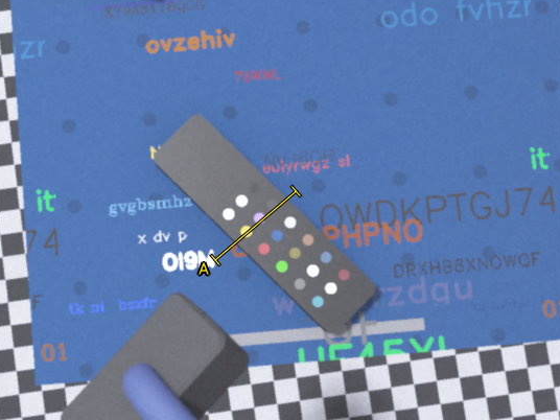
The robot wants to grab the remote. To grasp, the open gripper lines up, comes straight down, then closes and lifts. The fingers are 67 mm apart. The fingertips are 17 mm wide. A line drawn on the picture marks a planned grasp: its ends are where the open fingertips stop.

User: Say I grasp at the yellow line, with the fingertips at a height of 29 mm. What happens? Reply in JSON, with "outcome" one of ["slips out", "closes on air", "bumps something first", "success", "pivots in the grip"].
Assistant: {"outcome": "closes on air"}
